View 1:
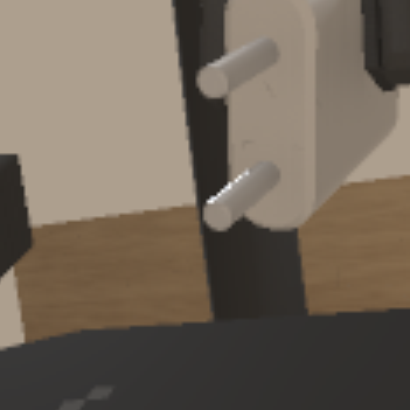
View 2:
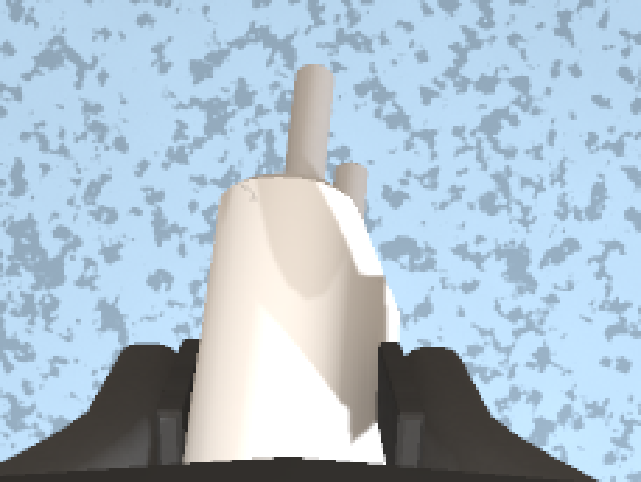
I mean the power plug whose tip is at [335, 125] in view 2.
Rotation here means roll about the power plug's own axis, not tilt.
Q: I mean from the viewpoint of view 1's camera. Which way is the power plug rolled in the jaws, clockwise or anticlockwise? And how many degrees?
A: 16.5 degrees clockwise
